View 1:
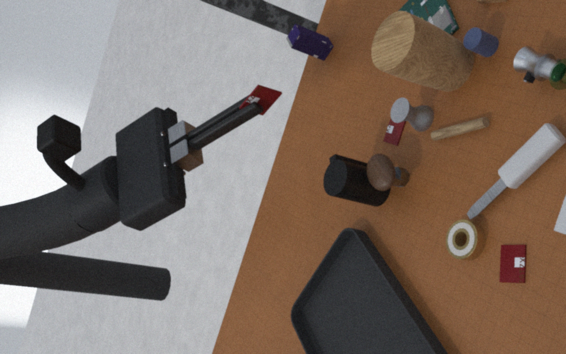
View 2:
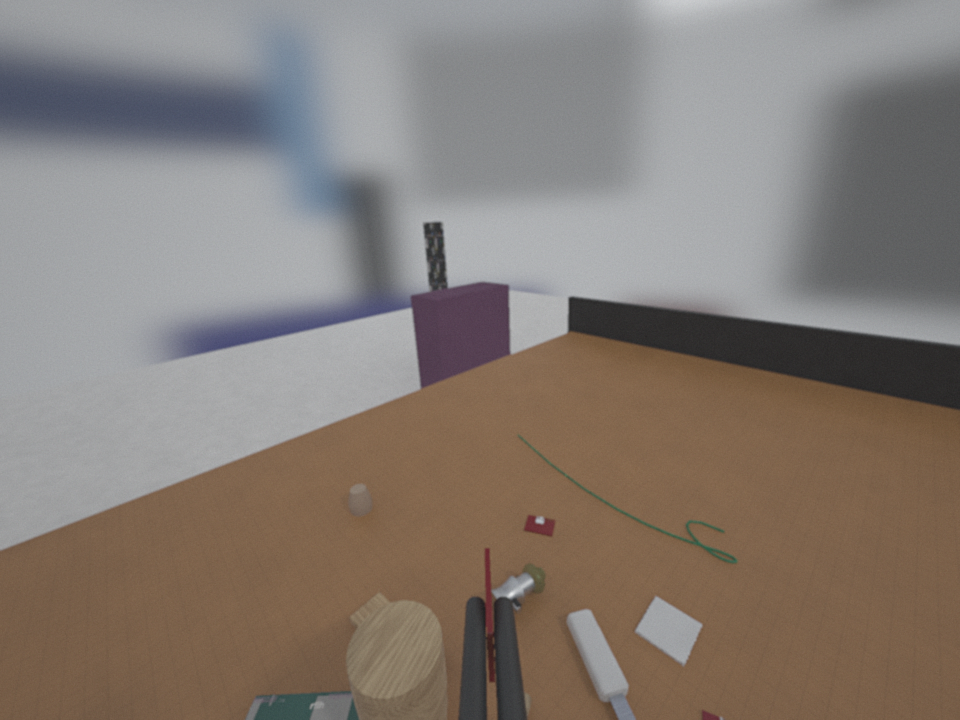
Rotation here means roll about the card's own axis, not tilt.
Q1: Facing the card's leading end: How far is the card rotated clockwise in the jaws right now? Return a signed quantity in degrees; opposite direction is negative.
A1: 2
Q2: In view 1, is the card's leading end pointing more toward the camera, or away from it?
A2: Toward
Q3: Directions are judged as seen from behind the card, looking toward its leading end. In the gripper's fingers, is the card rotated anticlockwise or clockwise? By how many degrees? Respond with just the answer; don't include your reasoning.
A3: Anticlockwise, 2°
